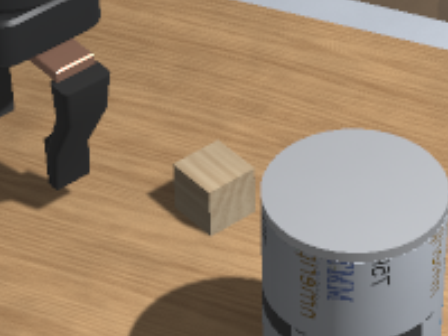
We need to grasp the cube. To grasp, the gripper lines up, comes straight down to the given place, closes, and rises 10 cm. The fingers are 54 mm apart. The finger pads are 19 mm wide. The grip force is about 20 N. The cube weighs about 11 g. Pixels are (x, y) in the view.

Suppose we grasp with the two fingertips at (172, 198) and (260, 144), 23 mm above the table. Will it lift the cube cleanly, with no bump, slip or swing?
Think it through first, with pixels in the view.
Way in: clear.
The fingers overlap it by 3 mm from their tips.
Width at the pads: 26 mm
Once gripped, the pads press on it head-on.
Weight: about 11 g
Center of mass: (214, 188), 1 mm horizontally from the middle of where it's gripped
The pads can hold that.
Answer: Yes.
